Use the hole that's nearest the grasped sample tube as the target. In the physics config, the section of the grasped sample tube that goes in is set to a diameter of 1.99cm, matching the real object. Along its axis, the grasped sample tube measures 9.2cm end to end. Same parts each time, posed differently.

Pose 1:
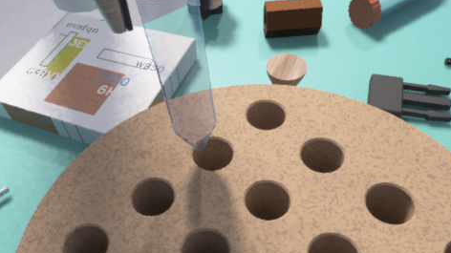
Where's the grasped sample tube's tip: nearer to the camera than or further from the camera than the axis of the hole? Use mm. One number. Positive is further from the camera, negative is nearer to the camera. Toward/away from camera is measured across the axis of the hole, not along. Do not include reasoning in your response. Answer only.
-1
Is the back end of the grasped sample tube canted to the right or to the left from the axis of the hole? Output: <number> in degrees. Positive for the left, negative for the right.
4
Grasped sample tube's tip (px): x=199, y=147
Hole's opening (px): x=212, y=153

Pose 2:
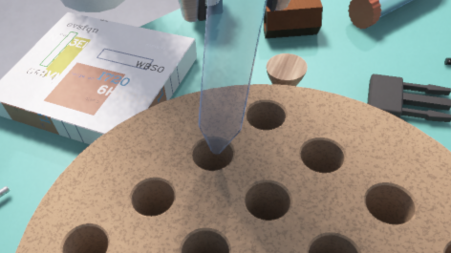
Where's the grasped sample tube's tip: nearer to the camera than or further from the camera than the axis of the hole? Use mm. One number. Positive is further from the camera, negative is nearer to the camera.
-1
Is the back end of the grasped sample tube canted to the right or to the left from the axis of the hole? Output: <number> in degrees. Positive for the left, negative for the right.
-8
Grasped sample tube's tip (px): x=216, y=150
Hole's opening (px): x=212, y=153

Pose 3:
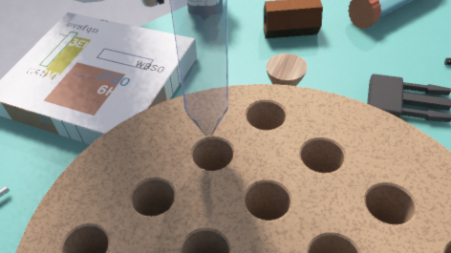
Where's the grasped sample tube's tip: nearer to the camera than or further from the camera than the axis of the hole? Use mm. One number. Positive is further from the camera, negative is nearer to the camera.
5
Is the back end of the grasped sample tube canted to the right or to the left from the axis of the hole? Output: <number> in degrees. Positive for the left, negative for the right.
0
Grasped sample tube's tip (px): x=208, y=132
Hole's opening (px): x=212, y=153
